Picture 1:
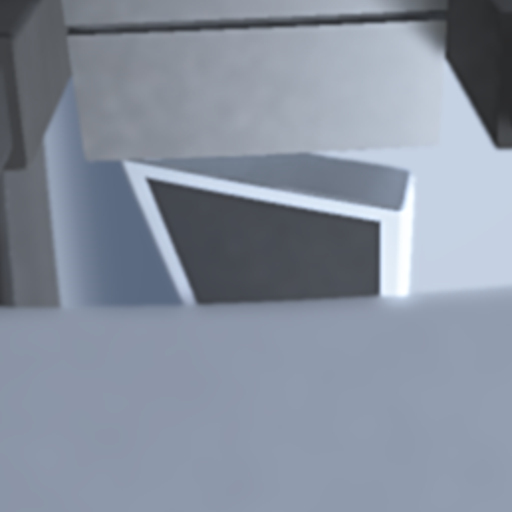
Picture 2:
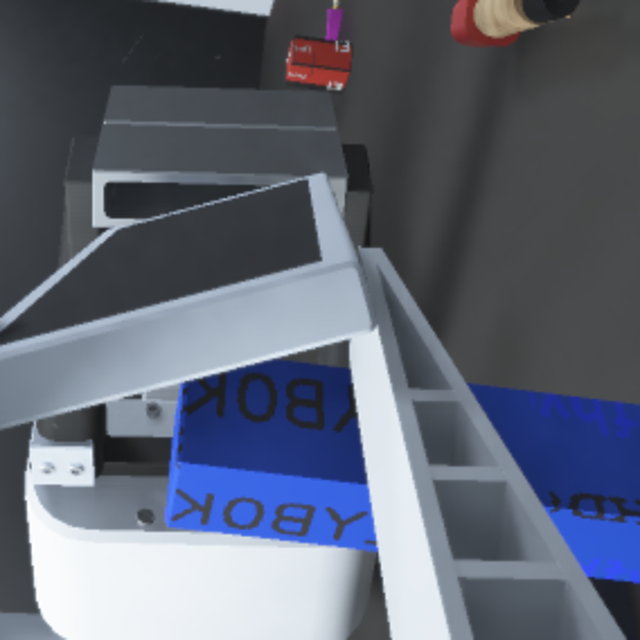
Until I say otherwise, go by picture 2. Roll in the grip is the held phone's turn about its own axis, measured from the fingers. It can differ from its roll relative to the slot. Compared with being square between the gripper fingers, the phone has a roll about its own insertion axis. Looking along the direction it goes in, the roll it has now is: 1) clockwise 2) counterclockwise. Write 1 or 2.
2
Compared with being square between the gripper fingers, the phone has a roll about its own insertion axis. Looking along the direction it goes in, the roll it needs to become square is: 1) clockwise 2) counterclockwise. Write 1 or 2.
1
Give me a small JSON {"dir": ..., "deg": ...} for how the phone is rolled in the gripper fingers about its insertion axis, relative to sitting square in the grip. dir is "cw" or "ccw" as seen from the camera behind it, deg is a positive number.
{"dir": "ccw", "deg": 17}
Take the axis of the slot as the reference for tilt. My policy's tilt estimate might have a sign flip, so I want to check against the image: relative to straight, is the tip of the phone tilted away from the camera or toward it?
The tip is tilted away from the camera.
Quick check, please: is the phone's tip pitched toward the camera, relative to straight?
No
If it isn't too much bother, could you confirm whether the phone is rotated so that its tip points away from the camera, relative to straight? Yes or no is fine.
Yes
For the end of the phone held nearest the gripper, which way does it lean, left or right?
left
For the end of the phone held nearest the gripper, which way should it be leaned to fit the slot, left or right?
right
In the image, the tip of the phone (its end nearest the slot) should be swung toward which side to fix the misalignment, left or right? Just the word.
left
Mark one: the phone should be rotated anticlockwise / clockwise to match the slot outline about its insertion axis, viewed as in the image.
clockwise
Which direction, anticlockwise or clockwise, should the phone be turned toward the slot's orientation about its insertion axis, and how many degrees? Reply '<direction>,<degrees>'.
clockwise,18
